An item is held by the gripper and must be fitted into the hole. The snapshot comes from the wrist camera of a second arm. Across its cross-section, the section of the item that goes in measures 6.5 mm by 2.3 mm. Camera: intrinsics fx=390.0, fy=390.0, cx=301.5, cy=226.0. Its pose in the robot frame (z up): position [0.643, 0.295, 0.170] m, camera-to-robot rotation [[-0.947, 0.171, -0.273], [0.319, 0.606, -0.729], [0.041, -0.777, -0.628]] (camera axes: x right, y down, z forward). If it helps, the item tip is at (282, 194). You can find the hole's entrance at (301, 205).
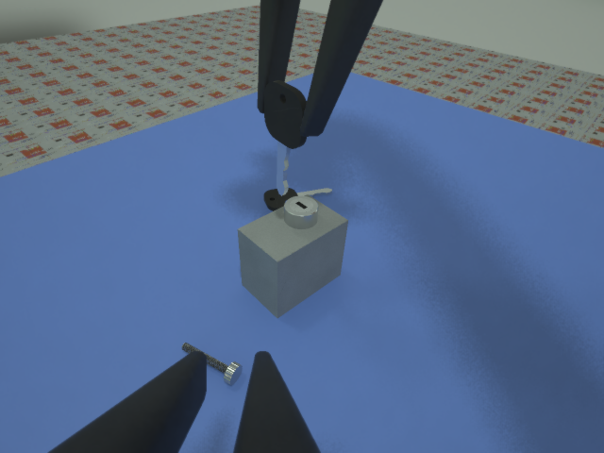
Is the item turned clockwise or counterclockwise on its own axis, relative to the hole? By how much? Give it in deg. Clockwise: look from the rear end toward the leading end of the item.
Hard to tell from this view: probably between 22 degrees clockwise and 11 degrees counterclockwise. I'd look again from closer, or from another side.

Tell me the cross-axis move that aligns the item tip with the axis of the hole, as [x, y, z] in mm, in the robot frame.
[-11.5, -3.5, 0.0]

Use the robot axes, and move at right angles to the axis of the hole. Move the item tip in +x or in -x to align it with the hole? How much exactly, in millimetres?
-x, 12 mm

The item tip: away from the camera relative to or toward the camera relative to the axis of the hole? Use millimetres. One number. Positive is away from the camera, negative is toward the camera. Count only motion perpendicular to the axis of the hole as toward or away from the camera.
-7

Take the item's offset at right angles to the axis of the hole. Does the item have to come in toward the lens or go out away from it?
out

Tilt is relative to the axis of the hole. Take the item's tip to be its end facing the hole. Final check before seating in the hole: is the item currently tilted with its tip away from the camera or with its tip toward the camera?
It is tilted with its tip 2° away from the camera.

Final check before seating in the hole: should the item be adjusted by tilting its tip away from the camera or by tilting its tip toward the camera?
It should be adjusted by tilting its tip 2° toward the camera.

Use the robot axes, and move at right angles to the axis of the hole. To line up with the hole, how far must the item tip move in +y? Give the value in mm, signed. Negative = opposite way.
-3

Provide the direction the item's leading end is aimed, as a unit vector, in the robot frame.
[0.01, -0.04, -1.00]
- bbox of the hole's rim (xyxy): [295, 201, 307, 209]
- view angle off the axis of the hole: 54 degrees

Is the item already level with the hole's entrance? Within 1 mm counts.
no
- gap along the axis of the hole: 11 mm
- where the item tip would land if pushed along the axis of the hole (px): (282, 212)
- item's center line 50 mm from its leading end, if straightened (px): (283, 92)
